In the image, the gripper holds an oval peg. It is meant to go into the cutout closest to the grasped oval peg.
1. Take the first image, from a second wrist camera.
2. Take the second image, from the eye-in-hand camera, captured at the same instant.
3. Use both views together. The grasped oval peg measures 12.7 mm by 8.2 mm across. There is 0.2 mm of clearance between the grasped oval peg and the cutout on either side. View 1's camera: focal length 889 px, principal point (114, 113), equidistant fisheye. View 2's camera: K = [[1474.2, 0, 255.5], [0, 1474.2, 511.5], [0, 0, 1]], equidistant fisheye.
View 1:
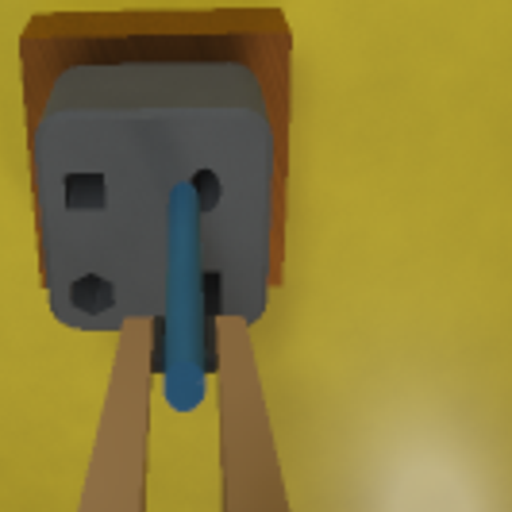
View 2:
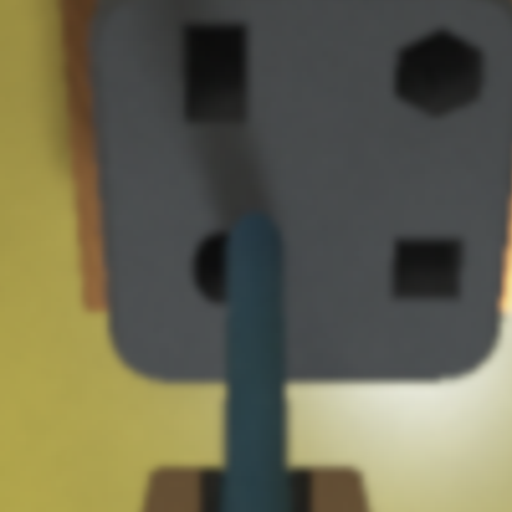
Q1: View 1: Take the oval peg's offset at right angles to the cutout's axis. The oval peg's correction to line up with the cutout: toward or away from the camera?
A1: Toward

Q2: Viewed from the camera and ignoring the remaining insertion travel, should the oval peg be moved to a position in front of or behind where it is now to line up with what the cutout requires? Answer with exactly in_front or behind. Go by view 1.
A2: in_front

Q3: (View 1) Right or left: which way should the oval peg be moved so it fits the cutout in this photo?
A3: right
